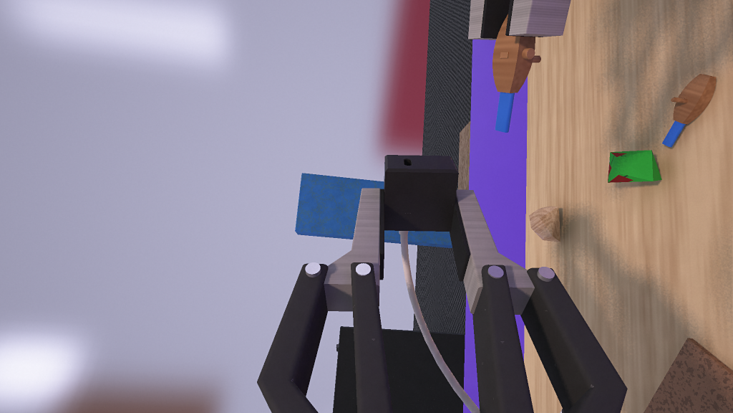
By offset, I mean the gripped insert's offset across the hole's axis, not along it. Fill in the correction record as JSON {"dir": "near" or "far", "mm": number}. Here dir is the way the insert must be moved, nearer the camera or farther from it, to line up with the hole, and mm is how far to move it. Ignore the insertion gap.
{"dir": "near", "mm": 9}

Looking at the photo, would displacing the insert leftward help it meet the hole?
Yes

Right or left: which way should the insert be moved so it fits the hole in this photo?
left

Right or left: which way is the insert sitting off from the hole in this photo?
right

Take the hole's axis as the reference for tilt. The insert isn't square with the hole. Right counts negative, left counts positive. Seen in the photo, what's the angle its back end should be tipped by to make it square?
-1.5°

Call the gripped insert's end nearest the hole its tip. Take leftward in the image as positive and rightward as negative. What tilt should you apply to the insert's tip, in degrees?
1.5°

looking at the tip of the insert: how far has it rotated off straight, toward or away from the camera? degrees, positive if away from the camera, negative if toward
-6.1°

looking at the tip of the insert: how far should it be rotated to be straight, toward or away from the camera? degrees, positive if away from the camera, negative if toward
+6.1°

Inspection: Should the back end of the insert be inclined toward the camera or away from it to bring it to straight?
The back end should be inclined 6.1° toward the camera.
